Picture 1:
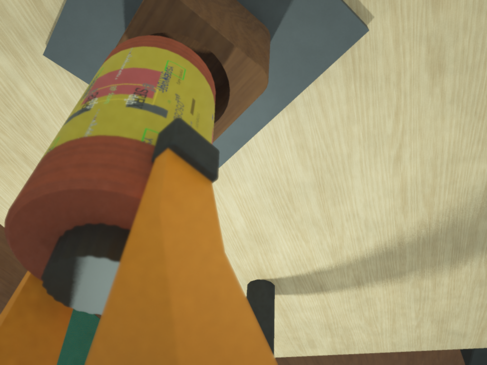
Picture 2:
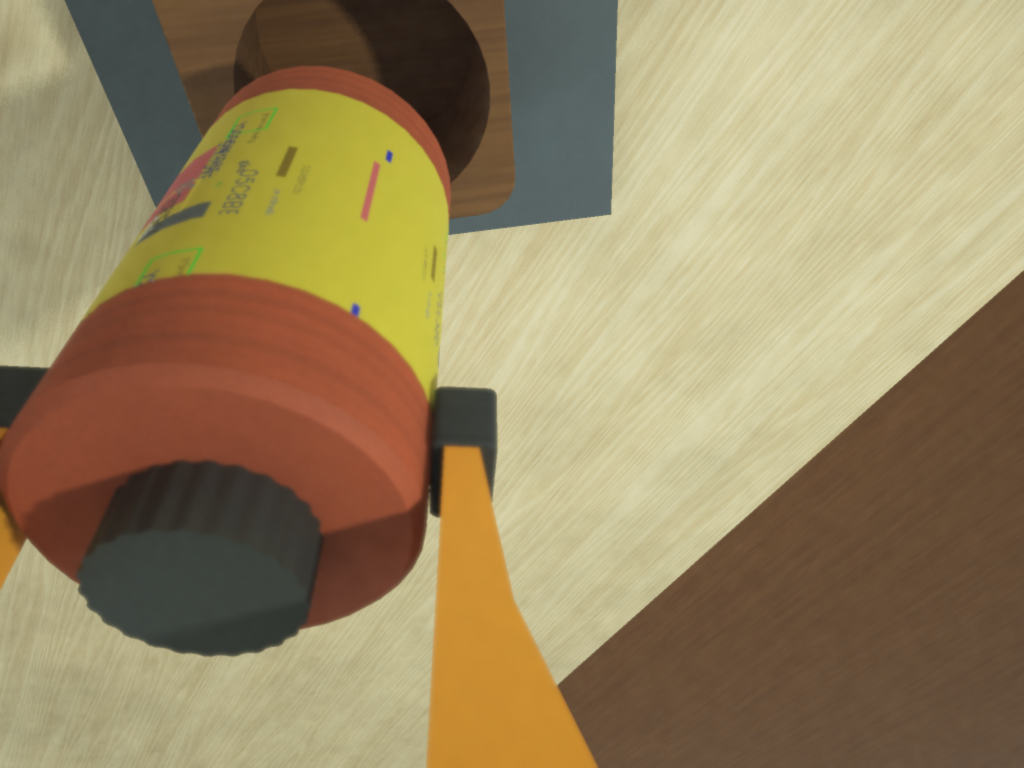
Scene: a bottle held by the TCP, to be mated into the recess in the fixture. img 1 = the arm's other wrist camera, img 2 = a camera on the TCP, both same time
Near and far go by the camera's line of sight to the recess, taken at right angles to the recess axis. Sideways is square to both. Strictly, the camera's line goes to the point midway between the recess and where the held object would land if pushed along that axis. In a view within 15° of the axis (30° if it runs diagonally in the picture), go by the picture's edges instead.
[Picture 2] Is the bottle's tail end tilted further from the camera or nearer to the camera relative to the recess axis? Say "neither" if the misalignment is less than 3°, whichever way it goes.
neither

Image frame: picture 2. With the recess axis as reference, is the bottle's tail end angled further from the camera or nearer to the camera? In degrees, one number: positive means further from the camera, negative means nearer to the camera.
-1

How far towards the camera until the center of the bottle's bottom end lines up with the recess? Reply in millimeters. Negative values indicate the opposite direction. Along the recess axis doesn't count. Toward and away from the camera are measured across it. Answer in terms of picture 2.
11.8

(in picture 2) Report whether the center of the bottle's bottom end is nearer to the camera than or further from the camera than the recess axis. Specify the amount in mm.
further, 11.8 mm

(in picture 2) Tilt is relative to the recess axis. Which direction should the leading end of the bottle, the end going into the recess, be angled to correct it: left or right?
left

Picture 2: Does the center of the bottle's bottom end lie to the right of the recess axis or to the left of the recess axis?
left

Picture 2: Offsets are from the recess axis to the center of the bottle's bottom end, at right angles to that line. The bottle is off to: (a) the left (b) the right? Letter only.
a
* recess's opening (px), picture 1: (174, 88)
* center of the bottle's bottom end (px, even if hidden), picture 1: (159, 90)
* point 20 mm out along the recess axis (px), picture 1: (167, 105)
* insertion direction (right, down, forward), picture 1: [0.07, -0.69, 0.72]
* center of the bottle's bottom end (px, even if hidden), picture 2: (332, 184)
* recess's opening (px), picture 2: (365, 100)
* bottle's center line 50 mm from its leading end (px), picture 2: (296, 292)
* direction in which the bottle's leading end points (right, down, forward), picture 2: [-0.03, -0.66, 0.75]
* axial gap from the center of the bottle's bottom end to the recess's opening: 28.0 mm
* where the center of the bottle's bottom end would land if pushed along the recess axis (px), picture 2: (336, 136)
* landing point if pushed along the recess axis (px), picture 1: (170, 67)

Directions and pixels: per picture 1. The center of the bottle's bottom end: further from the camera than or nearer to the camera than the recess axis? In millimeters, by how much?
nearer, 12.0 mm

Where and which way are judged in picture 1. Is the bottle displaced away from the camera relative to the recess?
No
